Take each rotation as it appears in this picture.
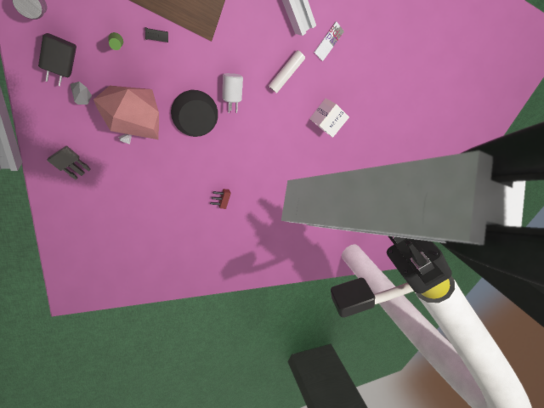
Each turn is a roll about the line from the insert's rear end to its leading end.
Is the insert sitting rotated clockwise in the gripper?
yes
